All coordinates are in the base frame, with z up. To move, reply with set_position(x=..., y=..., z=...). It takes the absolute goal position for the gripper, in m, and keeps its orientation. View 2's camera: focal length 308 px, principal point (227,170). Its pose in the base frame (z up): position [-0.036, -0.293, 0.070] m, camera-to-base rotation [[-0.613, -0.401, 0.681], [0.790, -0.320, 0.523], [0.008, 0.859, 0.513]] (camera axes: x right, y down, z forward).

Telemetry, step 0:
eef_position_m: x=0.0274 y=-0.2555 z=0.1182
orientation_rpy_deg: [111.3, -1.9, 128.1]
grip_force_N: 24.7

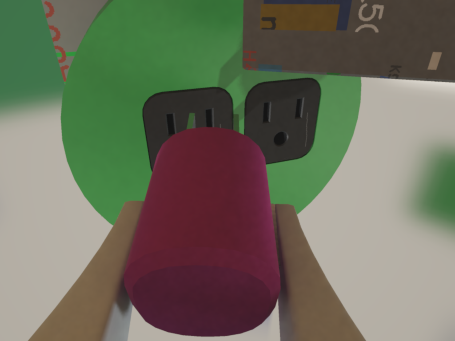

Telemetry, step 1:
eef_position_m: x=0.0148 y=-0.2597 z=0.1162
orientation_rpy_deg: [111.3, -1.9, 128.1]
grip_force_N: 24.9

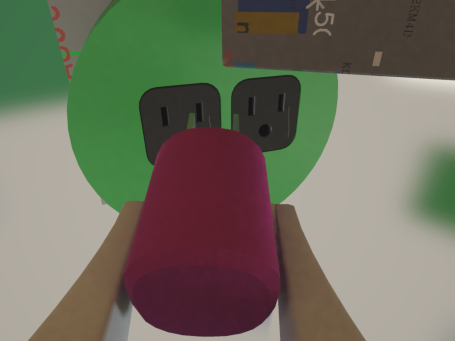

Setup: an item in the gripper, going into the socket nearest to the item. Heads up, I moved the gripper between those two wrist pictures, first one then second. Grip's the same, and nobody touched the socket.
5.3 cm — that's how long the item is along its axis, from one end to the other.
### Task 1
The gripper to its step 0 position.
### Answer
set_position(x=0.0274, y=-0.2555, z=0.1182)
